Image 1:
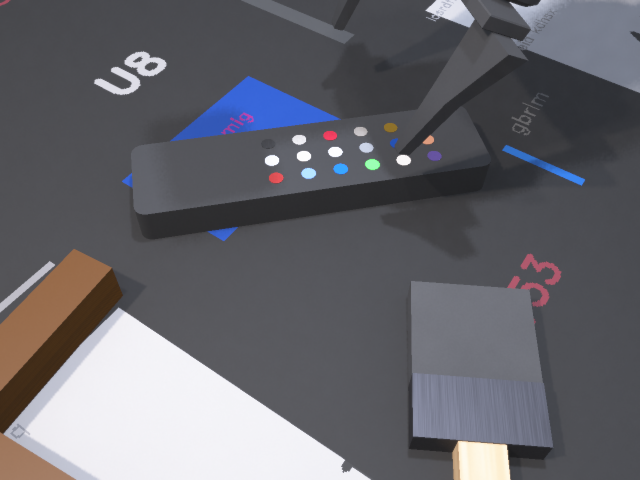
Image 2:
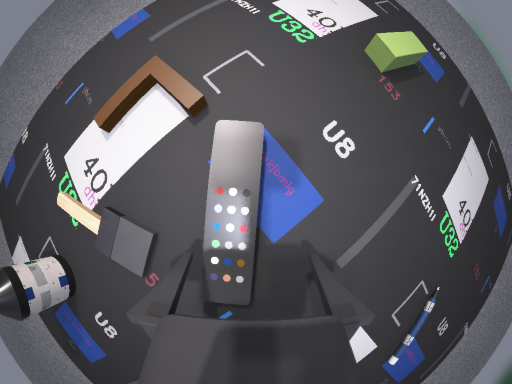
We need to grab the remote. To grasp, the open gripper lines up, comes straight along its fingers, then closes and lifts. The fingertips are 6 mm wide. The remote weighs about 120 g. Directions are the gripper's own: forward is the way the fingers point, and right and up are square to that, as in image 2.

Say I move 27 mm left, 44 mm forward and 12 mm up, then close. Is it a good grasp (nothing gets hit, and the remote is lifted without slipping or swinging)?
Yes

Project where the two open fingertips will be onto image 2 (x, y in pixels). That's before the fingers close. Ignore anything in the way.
(176, 215) and (271, 217)

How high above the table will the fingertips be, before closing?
8 mm
